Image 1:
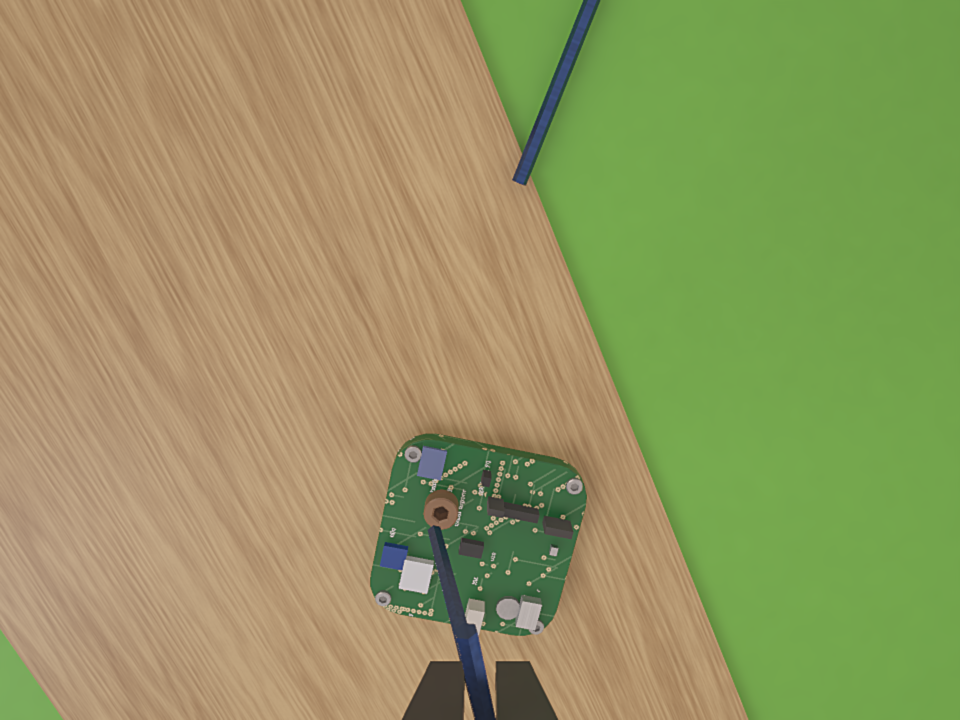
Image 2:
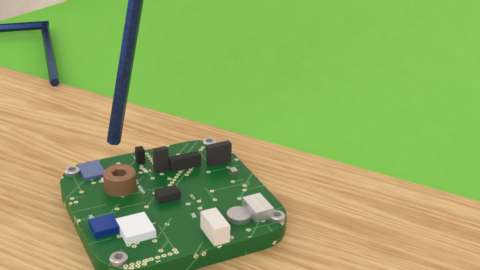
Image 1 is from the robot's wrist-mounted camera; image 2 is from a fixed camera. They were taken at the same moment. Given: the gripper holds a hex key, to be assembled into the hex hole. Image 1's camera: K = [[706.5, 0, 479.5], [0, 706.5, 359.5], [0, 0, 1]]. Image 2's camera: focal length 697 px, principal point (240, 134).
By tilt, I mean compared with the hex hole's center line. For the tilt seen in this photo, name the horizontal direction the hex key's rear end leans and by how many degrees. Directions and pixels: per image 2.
Right, 11°
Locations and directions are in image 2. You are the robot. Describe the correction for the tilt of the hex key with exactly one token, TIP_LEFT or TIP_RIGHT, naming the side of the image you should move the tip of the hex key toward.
TIP_RIGHT
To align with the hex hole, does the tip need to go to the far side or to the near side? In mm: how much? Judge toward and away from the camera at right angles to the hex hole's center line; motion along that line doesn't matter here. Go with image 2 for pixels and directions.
0 mm
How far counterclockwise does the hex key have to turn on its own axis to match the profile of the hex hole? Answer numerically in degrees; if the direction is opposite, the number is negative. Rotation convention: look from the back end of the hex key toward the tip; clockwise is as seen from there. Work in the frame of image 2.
-23
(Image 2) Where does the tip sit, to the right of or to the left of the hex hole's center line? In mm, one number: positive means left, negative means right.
+1
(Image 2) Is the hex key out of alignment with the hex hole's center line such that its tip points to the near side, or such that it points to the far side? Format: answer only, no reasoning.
near side
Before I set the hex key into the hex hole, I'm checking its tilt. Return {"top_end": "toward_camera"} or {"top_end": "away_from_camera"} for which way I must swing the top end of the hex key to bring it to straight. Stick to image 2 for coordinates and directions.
{"top_end": "toward_camera"}
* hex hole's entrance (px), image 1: (440, 514)
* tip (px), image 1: (434, 530)
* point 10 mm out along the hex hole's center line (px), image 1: (439, 530)
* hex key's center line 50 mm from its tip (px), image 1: (465, 649)
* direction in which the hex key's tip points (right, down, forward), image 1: [-0.20, -0.30, 0.93]
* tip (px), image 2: (113, 142)
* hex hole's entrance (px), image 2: (119, 171)
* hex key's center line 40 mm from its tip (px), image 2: (132, 20)
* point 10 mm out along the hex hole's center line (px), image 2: (117, 144)
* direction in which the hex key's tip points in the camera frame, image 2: [-0.21, 0.89, 0.40]
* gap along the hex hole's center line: 11 mm
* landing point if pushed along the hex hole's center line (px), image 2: (115, 172)
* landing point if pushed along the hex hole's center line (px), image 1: (436, 513)
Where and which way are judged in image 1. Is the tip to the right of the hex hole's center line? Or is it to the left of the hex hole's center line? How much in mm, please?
left, 1 mm
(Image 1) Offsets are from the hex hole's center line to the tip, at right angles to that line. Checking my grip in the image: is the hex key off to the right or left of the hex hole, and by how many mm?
Left, 1 mm
